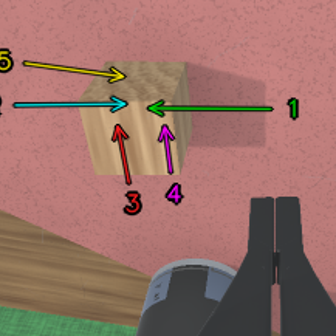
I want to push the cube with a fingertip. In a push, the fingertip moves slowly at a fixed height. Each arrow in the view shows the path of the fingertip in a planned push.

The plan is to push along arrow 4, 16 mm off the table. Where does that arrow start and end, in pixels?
From (170, 172) to (164, 127)

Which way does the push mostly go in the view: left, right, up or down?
up

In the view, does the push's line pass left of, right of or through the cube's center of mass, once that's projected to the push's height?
Right of it

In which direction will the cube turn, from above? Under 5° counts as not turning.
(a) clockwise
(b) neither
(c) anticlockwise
c
